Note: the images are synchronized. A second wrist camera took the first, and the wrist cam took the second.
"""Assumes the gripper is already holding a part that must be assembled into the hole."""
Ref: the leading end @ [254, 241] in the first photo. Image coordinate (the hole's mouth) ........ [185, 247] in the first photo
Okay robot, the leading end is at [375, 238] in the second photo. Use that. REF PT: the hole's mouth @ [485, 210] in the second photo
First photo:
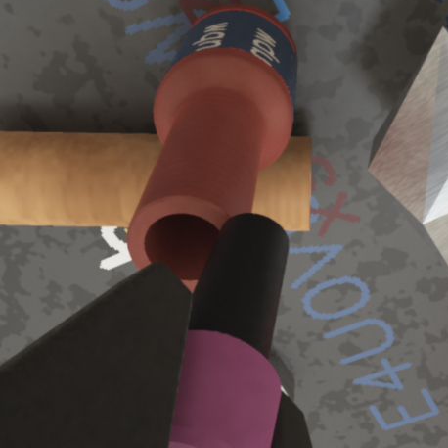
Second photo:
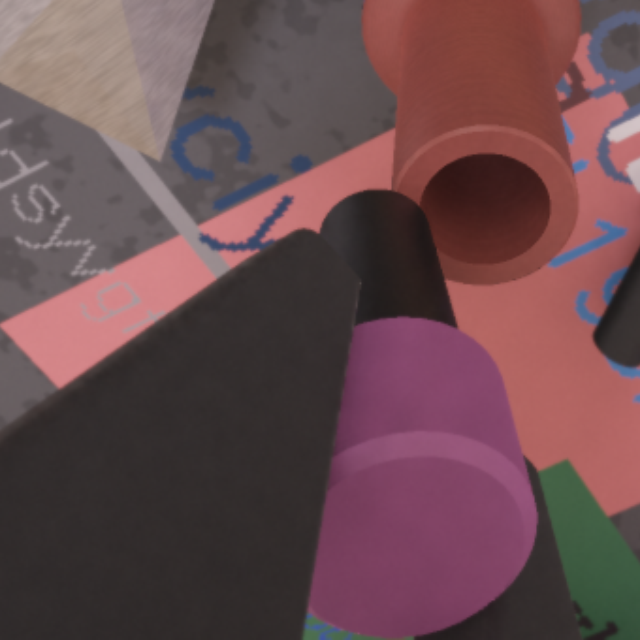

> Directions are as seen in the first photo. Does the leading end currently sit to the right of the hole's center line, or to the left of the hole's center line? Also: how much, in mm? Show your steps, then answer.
Leading end at [254, 241], hole at [185, 247]
Gap along the axis ≈ 0.8 mm
Pushed straight in, it lands at [254, 237]
Its miss has a component of 65.4 px to the right
Scale that way ≈ 6.88 px/mm
Offset = 65.4 / 6.88 = 9.5 mm
Answer: Right, 9.5 mm
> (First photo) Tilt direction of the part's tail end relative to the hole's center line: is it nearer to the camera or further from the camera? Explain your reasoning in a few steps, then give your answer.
If it were straight, the part would be seen about 36° from end-on
It's seen about 41° from end-on
Its tail end leans 41 - 36 = 5° further from the camera, so its leading end points nearer to the camera
Answer: Further
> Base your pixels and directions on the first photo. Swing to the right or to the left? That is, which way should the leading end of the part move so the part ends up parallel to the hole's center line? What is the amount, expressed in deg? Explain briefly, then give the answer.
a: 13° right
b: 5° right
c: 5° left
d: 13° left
Leading end at [254, 241]
30 mm back along its center line: [199, 418]
If it were straight, that would be at [229, 407]
The difference has a component of 25.8 px to the left
At about 9.32 px/mm, that's 25.8 / 9.32 = 2.8 mm
Its tail end leans asin(2.8 / 30) = 5° that way, so its leading end points to the right
Answer: c
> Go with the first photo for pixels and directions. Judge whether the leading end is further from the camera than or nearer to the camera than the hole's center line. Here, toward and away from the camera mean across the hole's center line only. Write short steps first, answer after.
The first photo: leading end at [254, 241], hole at [185, 247]
The second photo: leading end at [375, 238], hole at [485, 210]
Let g be the gap along the axis, d the offset away from the first photo's camera, and s the offset to the right in the first photo
s ≈ 9.5 mm
In the first photo it looks -3.5 mm out along the axis: 0.61 g + 0.79 d - 0.06 s = -3.5
In the second photo it looks 1.8 mm out along the axis: 0.54 g - 0.81 d - 0.23 s = 1.8
Solving: g = 0.8 mm, d = -4.4 mm
Answer: Nearer
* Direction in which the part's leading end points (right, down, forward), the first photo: [0.14, -0.55, 0.82]
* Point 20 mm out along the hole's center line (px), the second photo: [495, 353]
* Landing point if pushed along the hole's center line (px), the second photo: [375, 233]
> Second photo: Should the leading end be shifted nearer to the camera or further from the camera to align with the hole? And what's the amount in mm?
Nearer, 2.5 mm
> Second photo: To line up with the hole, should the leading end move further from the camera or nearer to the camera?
Nearer
